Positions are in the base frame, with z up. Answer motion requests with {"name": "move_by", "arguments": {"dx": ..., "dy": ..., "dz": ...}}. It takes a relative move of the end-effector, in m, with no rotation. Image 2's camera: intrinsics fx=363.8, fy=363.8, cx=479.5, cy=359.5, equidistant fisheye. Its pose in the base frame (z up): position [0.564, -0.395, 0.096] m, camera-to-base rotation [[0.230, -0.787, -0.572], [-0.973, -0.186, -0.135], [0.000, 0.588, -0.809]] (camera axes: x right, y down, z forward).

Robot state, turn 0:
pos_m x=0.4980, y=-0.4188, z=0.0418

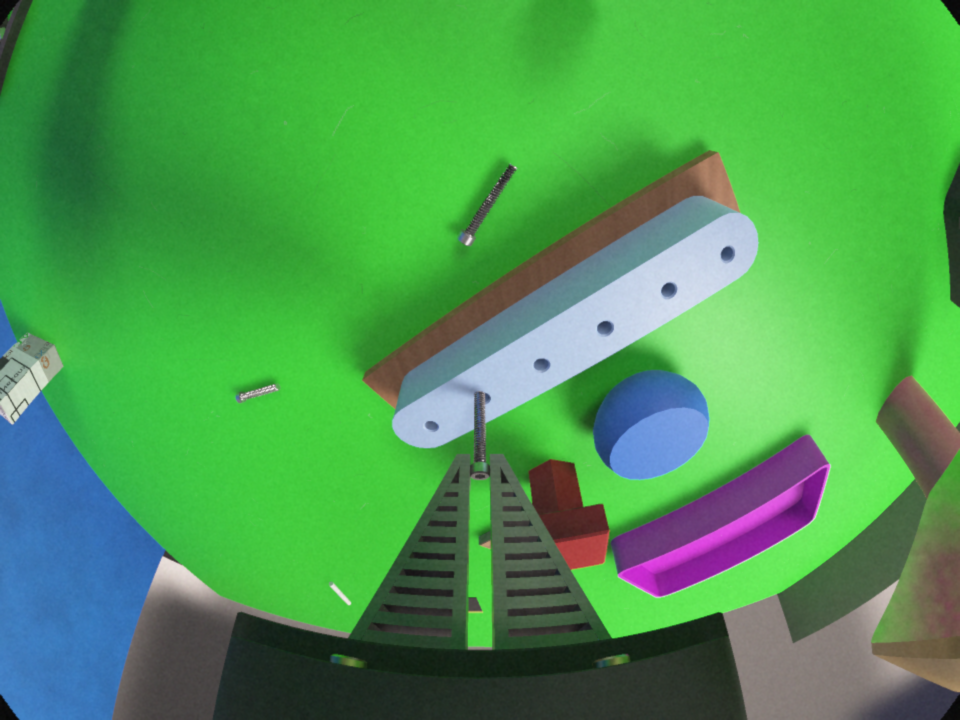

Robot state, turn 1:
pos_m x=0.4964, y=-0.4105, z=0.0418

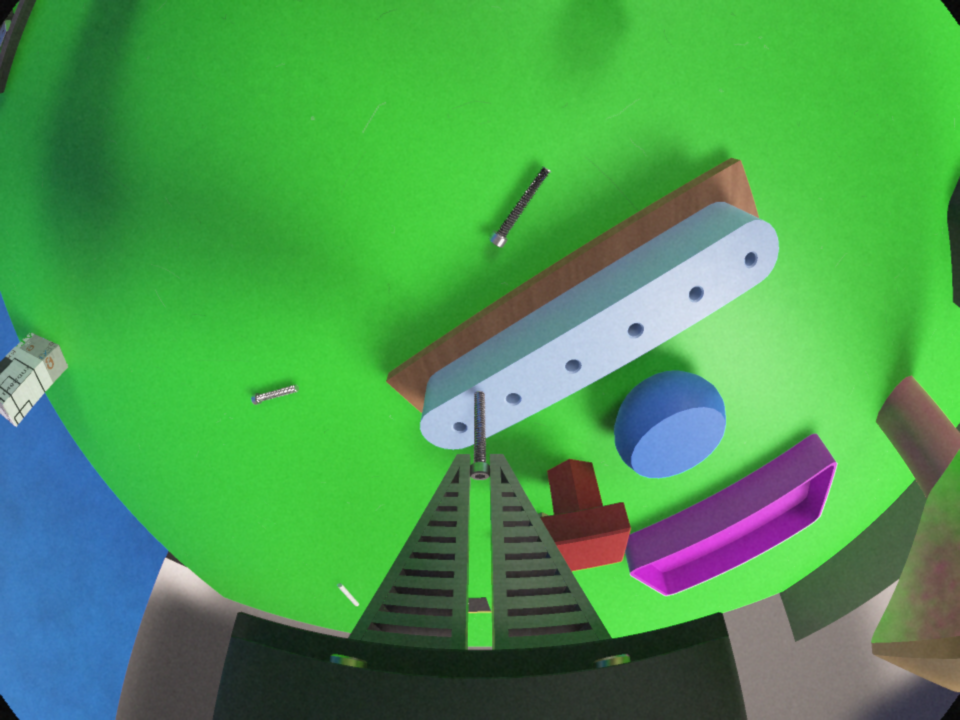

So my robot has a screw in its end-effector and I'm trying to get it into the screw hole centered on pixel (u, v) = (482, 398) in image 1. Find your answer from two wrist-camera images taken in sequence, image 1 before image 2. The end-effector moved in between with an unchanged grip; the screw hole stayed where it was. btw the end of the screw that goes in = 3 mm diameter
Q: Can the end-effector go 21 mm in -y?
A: {"name": "move_by", "arguments": {"dx": 0.0000, "dy": -0.0210, "dz": 0.0000}}
